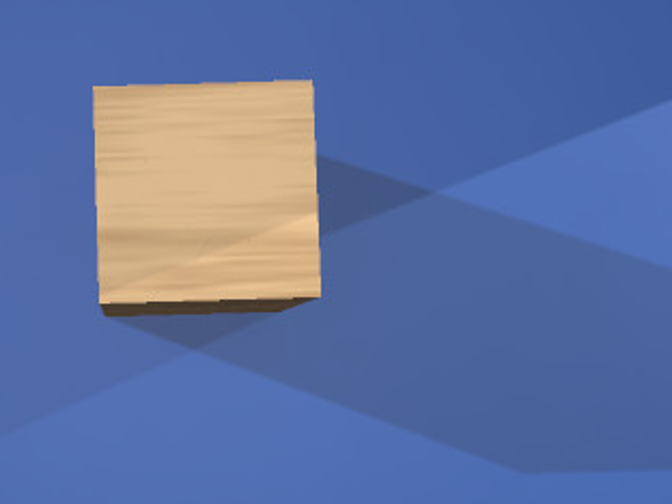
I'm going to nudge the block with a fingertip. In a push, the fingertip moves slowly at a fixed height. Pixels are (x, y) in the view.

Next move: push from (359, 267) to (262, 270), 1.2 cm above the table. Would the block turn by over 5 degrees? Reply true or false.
true
